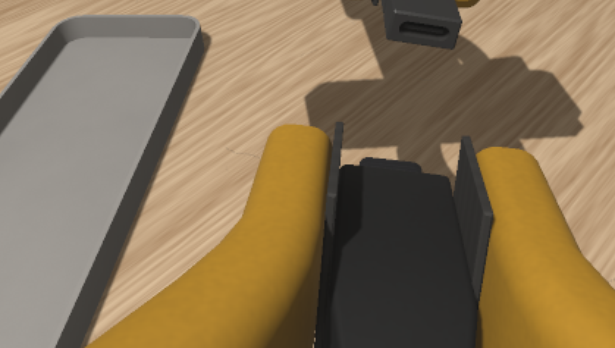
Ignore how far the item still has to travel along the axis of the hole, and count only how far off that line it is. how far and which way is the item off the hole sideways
8.3 mm left
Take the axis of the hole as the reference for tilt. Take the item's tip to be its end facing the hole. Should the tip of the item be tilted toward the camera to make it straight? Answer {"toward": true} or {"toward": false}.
{"toward": true}
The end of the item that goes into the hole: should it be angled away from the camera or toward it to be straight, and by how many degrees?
Toward the camera, 13°
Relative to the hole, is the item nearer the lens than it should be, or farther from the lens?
Farther
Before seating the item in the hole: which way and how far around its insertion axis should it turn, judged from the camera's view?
clockwise 6°
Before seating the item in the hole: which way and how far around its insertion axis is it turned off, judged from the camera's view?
counterclockwise 6°
